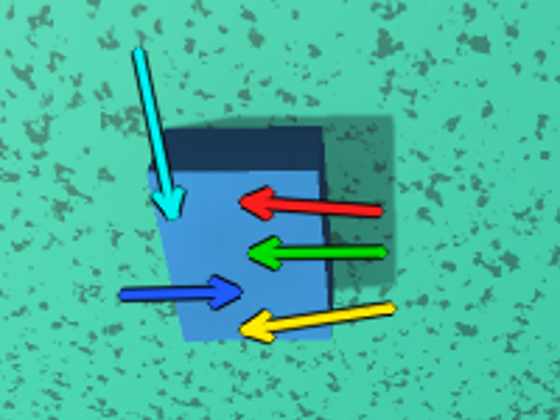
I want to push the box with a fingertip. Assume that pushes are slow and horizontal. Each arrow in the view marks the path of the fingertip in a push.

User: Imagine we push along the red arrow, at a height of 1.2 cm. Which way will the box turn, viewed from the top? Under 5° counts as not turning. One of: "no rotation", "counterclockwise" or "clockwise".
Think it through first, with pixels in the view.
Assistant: The push goes from (378, 211) to (245, 202).
In the view, it goes mostly left.
The center of mass is at (250, 237). Projected to the push's height, it's at (251, 233).
The push's line passes above the center of mass.
Pushing left, above the center of mass, turns it counterclockwise.
Answer: counterclockwise
